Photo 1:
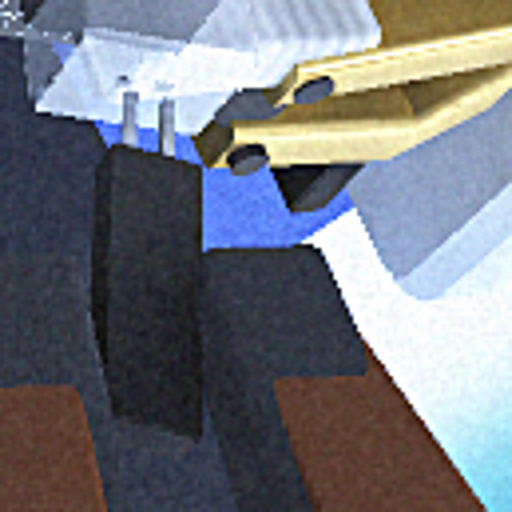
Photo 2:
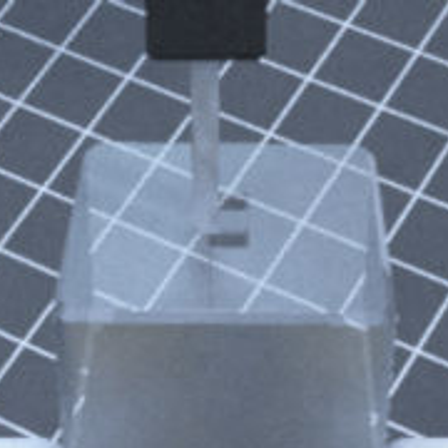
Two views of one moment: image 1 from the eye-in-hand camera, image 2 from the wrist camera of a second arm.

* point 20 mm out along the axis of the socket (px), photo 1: (174, 295)
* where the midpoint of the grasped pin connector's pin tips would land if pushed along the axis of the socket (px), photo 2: (204, 227)
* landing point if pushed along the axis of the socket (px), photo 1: (148, 93)
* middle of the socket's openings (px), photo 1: (143, 86)
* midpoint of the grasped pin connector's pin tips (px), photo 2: (204, 216)

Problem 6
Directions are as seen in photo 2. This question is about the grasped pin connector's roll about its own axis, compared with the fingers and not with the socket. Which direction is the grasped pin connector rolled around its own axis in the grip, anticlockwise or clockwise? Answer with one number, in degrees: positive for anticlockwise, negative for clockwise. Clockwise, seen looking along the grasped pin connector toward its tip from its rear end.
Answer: -17
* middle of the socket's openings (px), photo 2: (226, 218)
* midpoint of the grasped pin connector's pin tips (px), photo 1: (148, 97)

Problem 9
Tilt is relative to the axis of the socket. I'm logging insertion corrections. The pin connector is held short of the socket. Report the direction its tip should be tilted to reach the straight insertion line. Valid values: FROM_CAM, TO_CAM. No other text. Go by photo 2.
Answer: FROM_CAM

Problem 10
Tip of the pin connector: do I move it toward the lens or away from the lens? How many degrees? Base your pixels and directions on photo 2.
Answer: Away from the lens, 9°

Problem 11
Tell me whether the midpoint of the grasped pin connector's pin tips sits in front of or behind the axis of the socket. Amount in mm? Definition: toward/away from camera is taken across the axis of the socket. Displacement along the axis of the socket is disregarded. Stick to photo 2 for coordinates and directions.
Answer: in front, 1 mm

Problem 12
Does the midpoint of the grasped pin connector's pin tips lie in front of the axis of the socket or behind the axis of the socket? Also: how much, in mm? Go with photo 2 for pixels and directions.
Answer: in front, 1 mm

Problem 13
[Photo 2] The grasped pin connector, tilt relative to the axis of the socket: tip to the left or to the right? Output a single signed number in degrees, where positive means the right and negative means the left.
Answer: 0
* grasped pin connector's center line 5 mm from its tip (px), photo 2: (204, 92)

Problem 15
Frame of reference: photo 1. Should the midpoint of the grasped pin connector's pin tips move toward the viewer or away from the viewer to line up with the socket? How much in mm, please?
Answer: toward, 1 mm
